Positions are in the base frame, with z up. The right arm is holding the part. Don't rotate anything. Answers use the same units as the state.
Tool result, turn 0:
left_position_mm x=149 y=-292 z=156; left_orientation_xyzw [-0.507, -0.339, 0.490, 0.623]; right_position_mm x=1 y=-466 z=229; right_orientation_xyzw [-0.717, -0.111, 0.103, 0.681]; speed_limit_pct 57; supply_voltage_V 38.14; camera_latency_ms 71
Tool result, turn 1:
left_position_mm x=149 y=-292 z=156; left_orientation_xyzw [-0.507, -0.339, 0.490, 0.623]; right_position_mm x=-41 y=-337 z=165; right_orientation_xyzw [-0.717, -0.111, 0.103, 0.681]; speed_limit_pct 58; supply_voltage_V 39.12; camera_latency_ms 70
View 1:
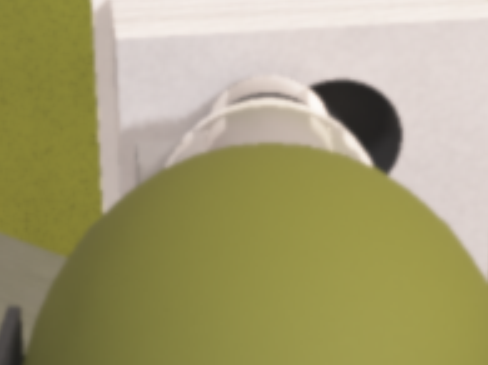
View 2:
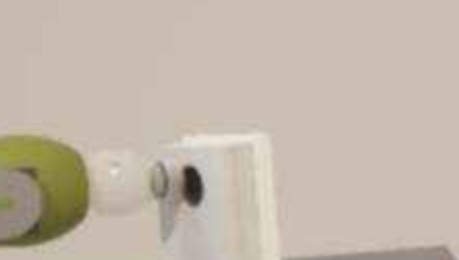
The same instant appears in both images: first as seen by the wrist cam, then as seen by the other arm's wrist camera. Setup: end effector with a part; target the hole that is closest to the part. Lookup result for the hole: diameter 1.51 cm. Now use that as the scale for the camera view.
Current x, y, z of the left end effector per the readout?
x=149 y=-292 z=156
